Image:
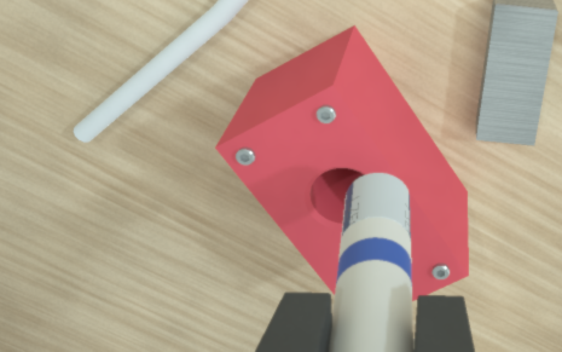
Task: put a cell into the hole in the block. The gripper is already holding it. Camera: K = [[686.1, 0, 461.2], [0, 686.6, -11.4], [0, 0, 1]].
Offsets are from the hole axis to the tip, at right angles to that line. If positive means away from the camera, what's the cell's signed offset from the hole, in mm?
-15.2 mm
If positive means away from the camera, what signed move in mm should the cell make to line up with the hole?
+15.2 mm
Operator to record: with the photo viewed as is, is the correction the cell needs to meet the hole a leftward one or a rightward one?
Leftward
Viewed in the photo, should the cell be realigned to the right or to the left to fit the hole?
Left
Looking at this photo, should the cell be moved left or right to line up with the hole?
It should be moved left.
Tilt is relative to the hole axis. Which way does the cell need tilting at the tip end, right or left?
Right
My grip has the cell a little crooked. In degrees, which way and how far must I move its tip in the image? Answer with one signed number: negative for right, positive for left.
-5°
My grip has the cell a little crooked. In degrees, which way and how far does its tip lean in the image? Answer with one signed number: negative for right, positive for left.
5°
